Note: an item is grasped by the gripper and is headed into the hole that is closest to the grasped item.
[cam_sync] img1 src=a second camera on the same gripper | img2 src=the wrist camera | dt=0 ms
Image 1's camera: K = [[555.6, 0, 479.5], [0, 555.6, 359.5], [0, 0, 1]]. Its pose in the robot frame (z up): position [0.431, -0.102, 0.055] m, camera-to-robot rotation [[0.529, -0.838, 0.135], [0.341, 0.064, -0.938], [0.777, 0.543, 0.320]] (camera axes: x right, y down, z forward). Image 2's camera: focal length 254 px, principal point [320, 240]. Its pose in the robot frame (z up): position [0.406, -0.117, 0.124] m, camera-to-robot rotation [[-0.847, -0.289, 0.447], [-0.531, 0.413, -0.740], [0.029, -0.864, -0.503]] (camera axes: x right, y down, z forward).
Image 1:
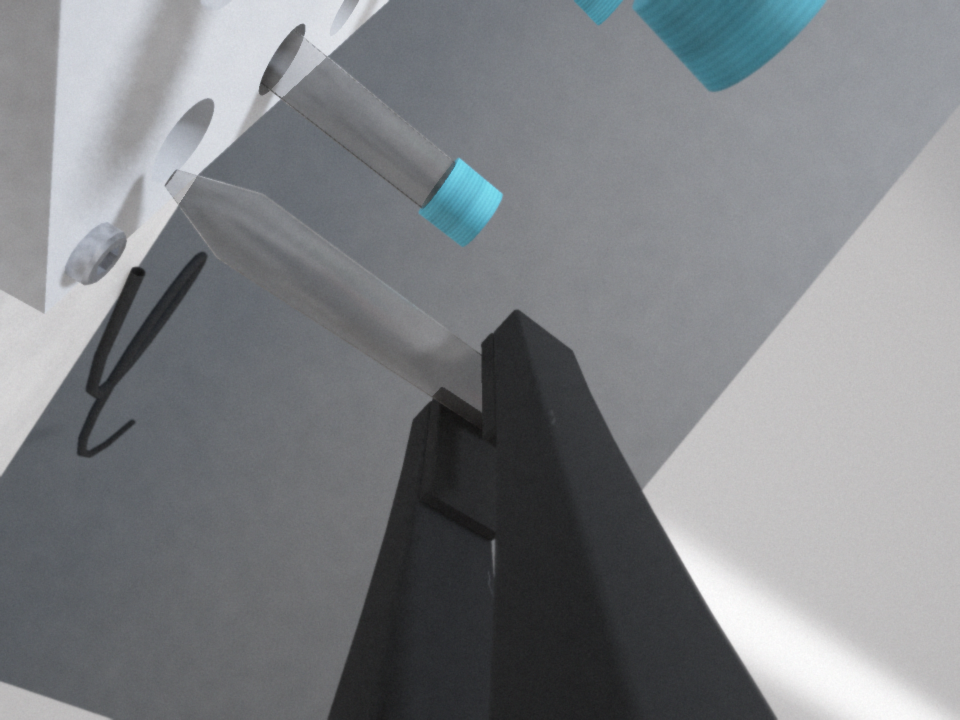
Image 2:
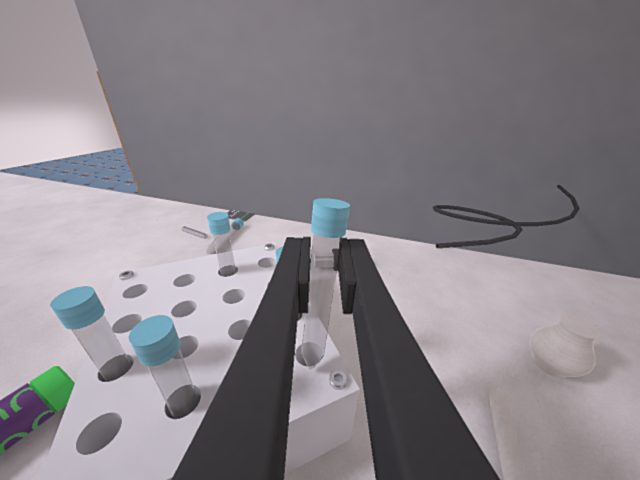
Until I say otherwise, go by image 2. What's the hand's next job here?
Tilt the item's tail end 5 deg left and 8 deg toward the camera, pivoting on its tip. Move the item 7.1 mm away from the camera. Then slide it straight in.
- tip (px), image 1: [170, 177]
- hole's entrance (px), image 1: [184, 141]
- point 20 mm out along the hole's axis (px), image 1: [344, 254]
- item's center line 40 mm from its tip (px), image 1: [469, 384]
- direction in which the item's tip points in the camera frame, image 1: [-0.72, -0.52, -0.46]
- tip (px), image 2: [310, 367]
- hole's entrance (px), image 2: [308, 353]
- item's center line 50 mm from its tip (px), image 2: [327, 238]
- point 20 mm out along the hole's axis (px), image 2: [309, 316]
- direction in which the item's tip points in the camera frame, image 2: [-0.11, 0.92, 0.38]
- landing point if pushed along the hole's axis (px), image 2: [310, 371]
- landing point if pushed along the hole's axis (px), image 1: [146, 161]
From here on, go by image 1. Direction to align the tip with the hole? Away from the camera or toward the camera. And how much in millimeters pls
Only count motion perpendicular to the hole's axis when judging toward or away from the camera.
away, 6.0 mm
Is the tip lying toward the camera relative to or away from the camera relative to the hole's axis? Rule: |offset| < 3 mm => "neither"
toward
